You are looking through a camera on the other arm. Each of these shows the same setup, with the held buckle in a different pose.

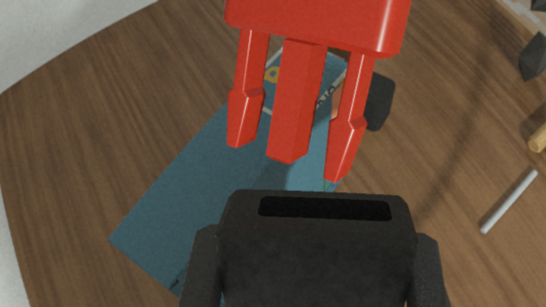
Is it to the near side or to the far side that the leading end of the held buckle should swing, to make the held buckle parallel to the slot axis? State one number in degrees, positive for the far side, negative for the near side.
2
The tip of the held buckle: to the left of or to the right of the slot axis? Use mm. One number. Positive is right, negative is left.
-6.2
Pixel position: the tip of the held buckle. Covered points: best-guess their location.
[286, 157]
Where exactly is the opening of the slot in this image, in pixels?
[325, 207]

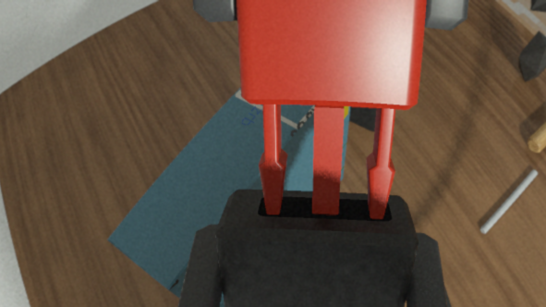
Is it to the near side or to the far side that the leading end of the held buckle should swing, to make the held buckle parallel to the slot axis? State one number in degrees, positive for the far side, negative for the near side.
0
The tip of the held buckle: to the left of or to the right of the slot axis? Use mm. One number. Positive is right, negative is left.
0.0
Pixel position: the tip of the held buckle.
[325, 207]
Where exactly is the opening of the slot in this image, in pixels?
[325, 207]

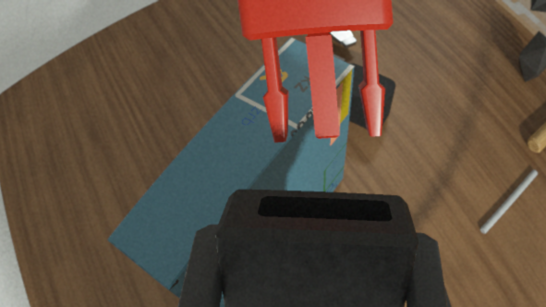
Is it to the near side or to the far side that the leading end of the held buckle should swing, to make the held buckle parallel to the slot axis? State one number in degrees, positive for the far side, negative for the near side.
6
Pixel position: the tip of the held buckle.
[327, 134]
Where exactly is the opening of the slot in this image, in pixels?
[325, 207]

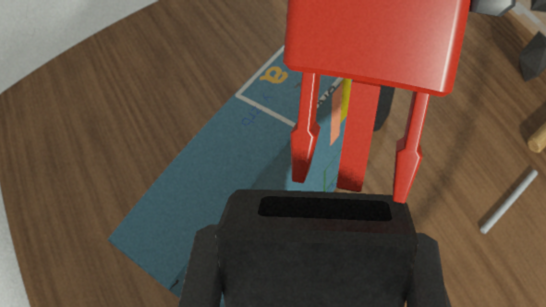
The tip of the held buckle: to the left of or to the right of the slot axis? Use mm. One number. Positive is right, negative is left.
3.8
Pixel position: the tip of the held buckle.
[349, 184]
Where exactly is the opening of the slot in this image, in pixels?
[325, 207]
